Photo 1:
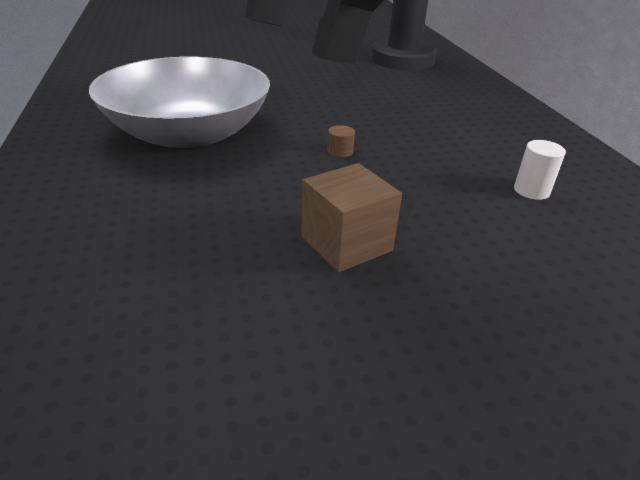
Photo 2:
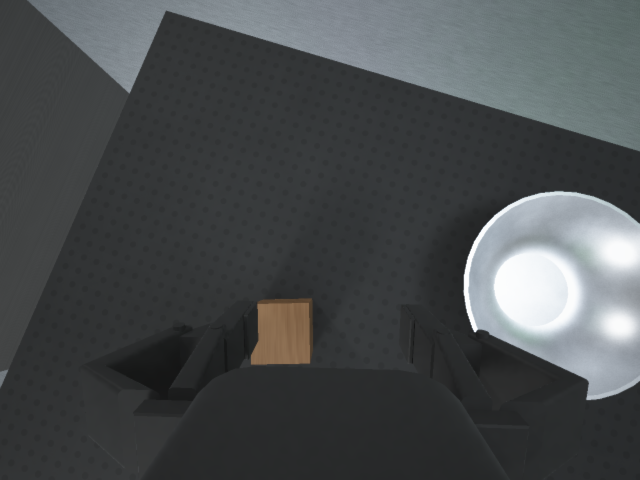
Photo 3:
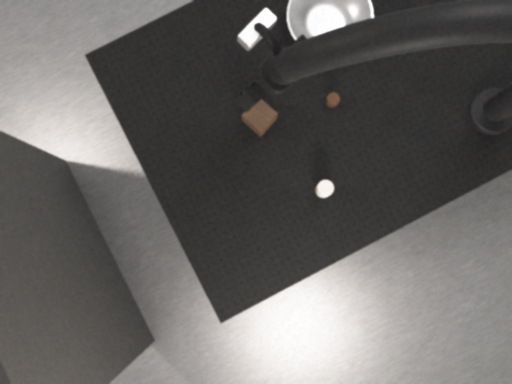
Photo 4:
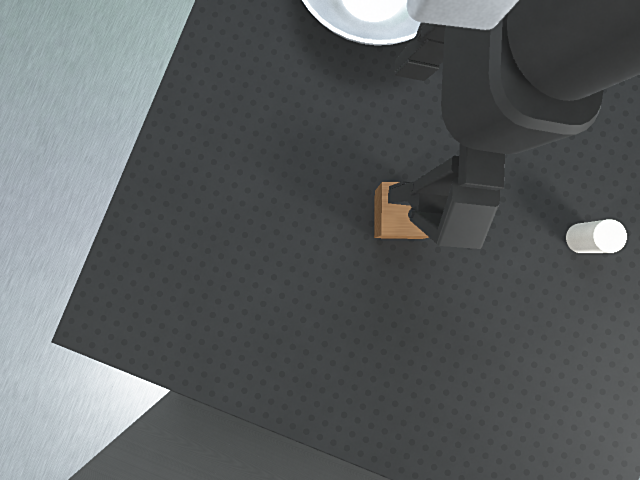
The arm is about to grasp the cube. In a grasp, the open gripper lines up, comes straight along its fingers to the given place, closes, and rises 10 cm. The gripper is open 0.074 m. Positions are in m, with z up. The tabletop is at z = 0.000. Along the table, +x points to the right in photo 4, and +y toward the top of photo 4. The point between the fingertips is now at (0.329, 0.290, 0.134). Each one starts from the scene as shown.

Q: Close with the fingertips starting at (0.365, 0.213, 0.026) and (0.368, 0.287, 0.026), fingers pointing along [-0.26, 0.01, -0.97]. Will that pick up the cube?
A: Yes.

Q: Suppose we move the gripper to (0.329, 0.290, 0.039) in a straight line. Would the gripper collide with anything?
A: Yes.

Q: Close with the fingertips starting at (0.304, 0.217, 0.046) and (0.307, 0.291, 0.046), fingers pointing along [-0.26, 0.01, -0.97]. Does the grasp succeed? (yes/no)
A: no

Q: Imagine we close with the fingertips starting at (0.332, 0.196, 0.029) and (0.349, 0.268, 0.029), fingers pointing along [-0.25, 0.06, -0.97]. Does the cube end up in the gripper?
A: No

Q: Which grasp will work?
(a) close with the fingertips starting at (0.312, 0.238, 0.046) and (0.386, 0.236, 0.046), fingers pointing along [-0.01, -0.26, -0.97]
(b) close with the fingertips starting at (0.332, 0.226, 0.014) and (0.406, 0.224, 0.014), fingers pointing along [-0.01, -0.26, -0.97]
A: (a)

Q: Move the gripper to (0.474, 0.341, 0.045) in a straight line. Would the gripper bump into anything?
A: No.

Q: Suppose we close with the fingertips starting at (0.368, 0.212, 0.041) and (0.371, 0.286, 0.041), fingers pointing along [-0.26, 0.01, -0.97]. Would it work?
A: Yes

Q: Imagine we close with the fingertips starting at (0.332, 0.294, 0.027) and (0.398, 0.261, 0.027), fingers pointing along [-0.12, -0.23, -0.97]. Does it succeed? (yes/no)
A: no

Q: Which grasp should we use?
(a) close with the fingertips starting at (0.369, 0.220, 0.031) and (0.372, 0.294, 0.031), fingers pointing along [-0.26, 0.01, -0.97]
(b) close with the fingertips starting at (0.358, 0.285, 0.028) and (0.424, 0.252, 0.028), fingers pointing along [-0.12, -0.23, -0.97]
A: (a)

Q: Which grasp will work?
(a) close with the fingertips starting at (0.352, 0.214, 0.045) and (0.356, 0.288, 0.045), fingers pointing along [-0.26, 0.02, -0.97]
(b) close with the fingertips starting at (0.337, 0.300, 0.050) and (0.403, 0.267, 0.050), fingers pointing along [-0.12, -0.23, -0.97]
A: (a)

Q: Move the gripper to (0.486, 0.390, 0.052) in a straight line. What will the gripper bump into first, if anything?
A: Nothing

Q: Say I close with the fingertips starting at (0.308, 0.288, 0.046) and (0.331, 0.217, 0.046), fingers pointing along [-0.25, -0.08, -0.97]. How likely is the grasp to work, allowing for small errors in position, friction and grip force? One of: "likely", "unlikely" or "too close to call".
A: unlikely

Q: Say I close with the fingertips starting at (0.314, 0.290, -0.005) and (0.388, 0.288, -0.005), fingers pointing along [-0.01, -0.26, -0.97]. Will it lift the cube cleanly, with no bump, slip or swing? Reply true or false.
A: false
